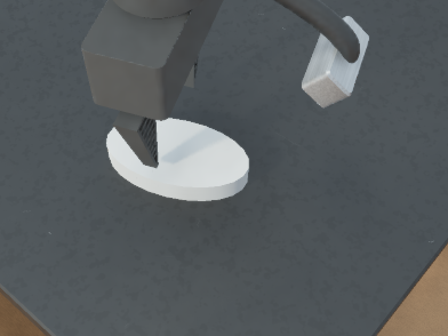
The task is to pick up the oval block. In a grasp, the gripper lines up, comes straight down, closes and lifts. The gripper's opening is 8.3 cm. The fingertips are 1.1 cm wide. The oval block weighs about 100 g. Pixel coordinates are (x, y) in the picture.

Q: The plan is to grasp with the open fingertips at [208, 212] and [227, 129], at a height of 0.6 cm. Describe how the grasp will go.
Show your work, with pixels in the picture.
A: Way in: clear.
The fingers overlap it by 1.3 cm from their tips.
Width at the pads: 5.5 cm
Once gripped, the pads press on it about 20° from head-on.
Weight: about 100 g
Center of mass: [177, 158], 3.4 cm horizontally from the middle of where it's gripped
The pads can hold that.
Answer: It's held firmly, and lifts cleanly.
